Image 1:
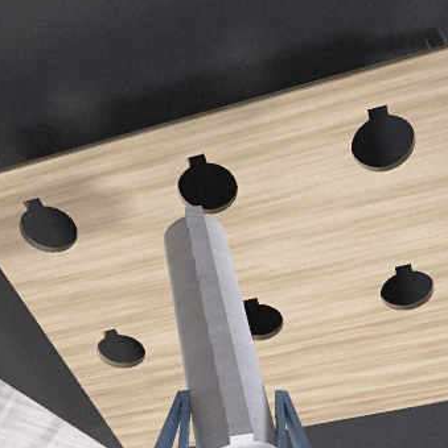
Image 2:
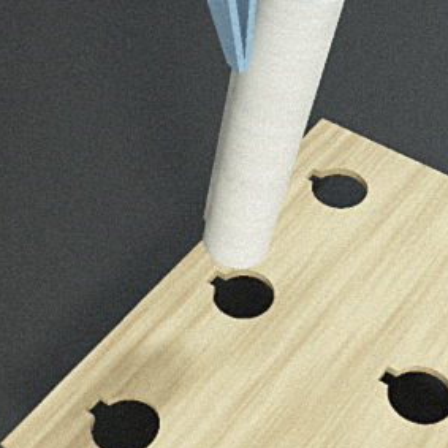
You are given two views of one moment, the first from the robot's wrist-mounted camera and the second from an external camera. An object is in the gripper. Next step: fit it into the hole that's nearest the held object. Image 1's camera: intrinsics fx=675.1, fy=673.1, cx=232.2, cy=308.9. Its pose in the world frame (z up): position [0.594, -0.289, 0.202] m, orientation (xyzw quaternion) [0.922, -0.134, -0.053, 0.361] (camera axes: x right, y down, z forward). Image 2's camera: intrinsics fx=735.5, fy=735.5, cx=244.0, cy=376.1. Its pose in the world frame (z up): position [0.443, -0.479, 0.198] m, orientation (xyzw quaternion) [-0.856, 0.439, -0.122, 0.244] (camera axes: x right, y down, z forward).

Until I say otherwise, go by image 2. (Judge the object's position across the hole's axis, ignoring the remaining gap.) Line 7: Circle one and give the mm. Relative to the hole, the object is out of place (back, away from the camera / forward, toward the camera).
Forward, toward the camera, 2.2 mm
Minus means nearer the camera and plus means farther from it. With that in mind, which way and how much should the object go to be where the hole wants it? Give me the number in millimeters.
+2.2 mm
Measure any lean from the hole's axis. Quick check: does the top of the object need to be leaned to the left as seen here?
Yes.
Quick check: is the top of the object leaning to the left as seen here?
No.
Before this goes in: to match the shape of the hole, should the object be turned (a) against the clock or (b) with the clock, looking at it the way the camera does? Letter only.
a
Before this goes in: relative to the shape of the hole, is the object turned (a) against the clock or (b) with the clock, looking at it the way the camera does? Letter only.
b
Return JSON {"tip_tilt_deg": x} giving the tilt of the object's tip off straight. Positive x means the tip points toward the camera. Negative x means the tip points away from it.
{"tip_tilt_deg": 2}
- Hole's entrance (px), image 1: (207, 189)
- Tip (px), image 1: (194, 238)
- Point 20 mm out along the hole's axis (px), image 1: (205, 226)
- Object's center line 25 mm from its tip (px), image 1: (207, 302)
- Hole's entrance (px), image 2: (243, 294)
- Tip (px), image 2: (235, 243)
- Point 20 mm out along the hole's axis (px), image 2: (243, 249)
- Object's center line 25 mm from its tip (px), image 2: (253, 172)
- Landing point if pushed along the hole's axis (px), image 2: (236, 300)
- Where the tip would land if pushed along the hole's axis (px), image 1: (197, 190)
